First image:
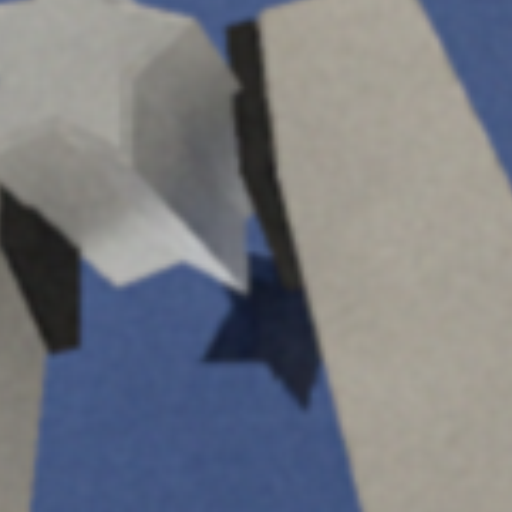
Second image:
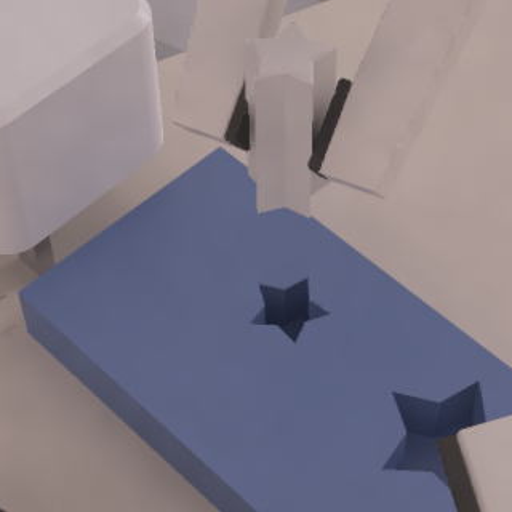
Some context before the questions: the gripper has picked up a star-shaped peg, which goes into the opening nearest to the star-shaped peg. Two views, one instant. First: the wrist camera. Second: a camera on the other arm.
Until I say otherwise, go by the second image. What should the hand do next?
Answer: Roll the star-shaped peg 20 deg clockwise, as seen from its top. Then guide it straight in.
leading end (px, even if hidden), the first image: (192, 200)
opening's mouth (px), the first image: (284, 309)
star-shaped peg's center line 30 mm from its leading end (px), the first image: (71, 61)
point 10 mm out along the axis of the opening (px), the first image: (259, 280)
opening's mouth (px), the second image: (288, 307)
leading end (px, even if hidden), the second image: (288, 190)
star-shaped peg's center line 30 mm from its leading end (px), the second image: (288, 58)
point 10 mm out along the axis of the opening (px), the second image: (288, 274)
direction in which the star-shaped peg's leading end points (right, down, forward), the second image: [0.02, 0.61, 0.79]
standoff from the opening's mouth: 33 mm
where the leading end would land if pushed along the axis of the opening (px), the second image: (287, 307)
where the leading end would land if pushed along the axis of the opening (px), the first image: (285, 308)
